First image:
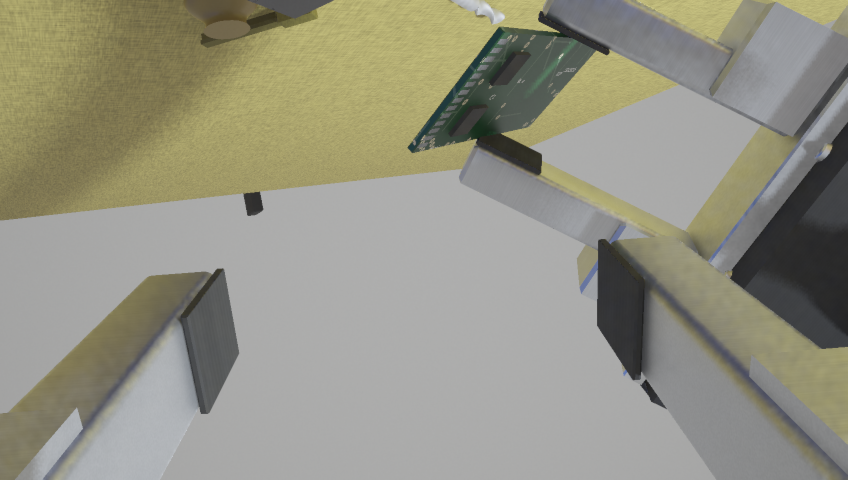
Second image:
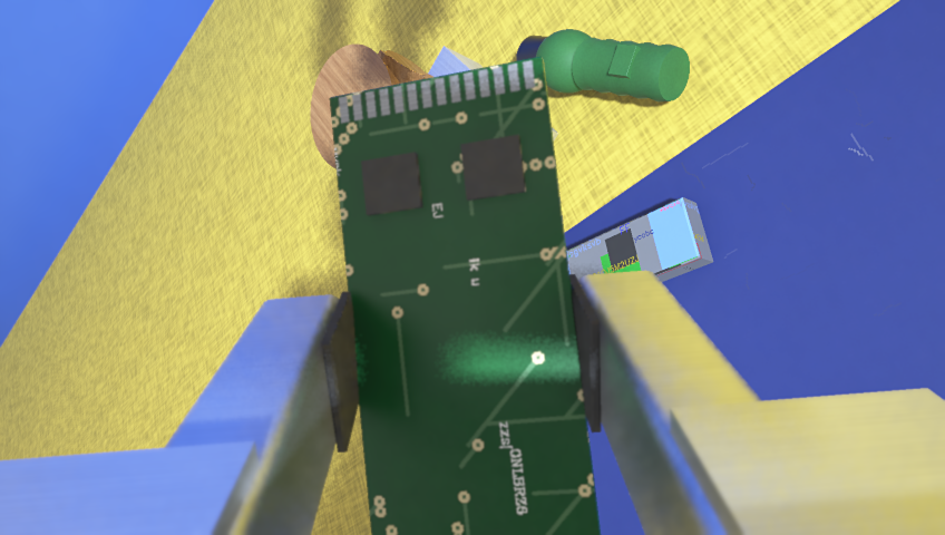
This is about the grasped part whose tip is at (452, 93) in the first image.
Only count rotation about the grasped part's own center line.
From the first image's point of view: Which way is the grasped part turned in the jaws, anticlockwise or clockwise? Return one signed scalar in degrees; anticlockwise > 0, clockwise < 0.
-14

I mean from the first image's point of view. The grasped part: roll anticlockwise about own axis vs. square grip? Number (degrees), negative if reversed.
-14
